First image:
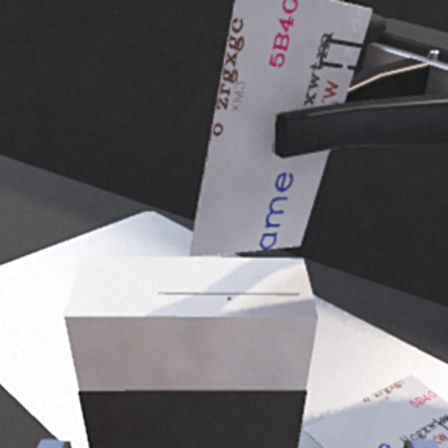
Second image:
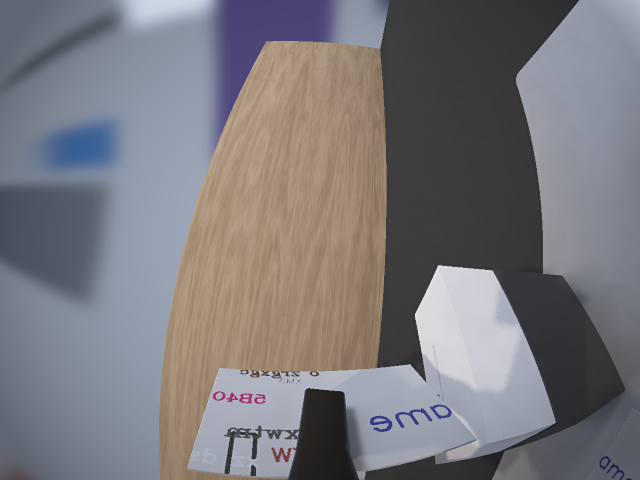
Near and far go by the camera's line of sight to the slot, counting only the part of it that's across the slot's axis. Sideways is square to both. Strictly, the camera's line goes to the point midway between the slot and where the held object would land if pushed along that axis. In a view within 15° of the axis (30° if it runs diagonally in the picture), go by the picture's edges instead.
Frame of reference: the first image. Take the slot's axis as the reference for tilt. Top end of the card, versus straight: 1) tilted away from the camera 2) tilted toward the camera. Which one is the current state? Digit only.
1
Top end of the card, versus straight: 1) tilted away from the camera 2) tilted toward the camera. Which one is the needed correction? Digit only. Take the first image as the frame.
2
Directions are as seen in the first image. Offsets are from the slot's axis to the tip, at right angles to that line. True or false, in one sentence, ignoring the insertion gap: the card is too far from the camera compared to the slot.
True, it is too far from the camera.
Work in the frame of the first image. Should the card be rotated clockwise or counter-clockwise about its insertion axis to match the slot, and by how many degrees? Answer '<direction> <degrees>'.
clockwise 31
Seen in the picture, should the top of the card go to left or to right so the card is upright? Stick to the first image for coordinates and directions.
left
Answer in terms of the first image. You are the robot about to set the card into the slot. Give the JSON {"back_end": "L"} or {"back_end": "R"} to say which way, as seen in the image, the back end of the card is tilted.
{"back_end": "R"}
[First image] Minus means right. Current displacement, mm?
-6.6 mm
